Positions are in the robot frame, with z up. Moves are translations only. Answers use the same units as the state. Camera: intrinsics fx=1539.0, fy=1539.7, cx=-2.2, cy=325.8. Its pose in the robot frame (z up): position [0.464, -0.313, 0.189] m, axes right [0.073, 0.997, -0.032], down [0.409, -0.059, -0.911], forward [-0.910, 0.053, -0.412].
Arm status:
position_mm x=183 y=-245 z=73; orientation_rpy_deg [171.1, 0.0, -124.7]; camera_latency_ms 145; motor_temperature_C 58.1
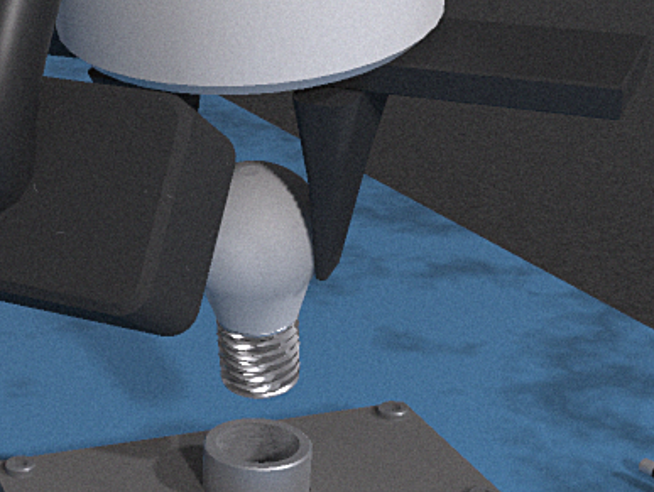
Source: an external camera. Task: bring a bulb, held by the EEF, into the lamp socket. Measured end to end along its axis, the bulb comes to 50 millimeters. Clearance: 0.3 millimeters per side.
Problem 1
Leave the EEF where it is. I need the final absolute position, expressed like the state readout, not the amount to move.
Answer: x=183 y=-245 z=73
